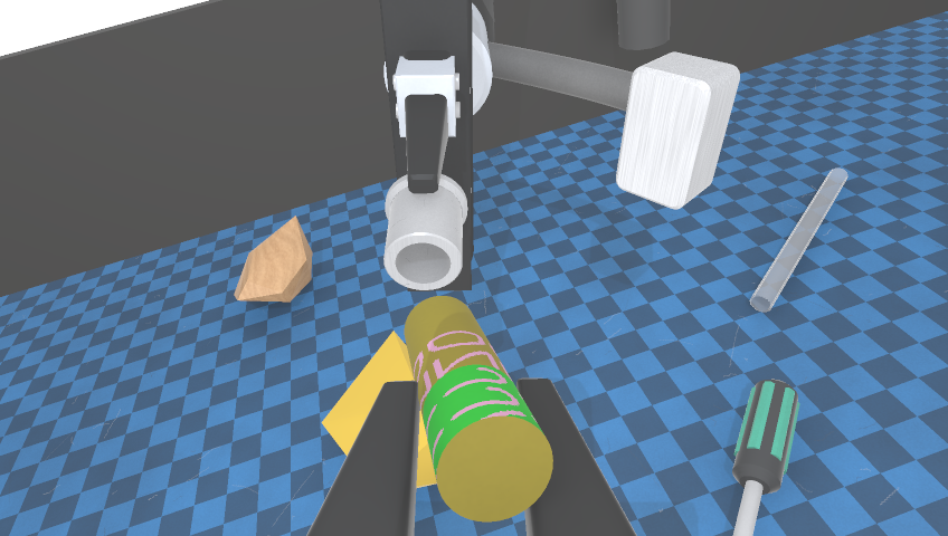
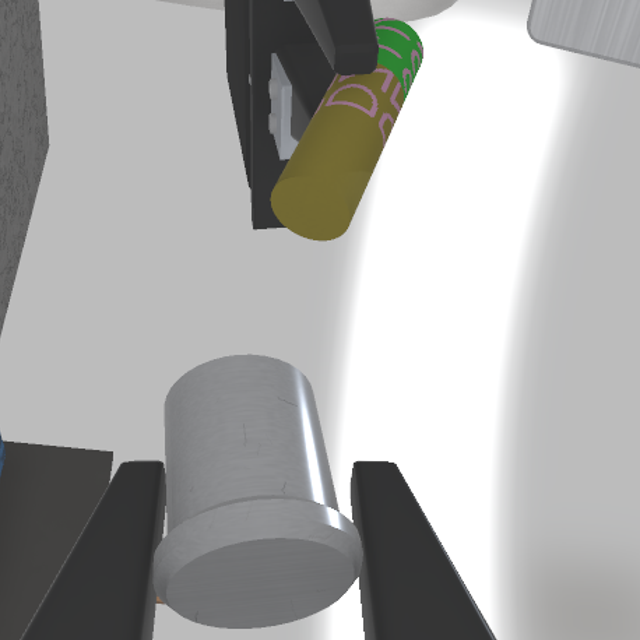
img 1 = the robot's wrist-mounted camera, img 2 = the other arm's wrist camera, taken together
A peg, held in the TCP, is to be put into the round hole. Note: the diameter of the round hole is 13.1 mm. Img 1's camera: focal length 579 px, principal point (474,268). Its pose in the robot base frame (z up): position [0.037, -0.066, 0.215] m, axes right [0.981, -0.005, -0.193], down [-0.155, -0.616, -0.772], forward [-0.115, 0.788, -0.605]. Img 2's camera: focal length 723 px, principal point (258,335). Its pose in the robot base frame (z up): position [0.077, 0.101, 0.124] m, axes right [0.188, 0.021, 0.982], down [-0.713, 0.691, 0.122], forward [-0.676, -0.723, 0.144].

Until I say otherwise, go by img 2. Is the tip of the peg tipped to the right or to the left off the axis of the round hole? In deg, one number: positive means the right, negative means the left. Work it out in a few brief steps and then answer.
Tip at (309,210)
30 mm back along its center line: (367,93)
If it were straight, that would be at (283,114)
The difference has a component of 83.8 px to the right
At about 5.66 px/mm, that's 83.8 / 5.66 = 14.8 mm
Its back end leans asin(14.8 / 30) = 30° that way, so its tip points to the left
Answer: -30
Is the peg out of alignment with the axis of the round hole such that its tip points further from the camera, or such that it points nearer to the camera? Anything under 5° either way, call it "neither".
further
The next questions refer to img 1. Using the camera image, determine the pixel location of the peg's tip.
(440,330)
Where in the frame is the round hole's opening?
(423,263)
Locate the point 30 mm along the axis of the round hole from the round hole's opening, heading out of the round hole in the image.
(416,366)
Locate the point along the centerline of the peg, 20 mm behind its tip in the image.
(459,377)
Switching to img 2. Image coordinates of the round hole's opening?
(239,404)
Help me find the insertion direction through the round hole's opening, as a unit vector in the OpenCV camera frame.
[0.11, 0.70, -0.71]
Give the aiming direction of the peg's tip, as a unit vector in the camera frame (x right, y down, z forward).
[-0.37, 0.77, -0.52]
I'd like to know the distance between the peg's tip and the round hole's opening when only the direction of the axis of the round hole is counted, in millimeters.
32.5
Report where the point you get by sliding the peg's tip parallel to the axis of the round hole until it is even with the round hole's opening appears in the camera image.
(353,366)
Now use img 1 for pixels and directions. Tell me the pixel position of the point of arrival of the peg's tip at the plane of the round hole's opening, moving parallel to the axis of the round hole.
(443,217)
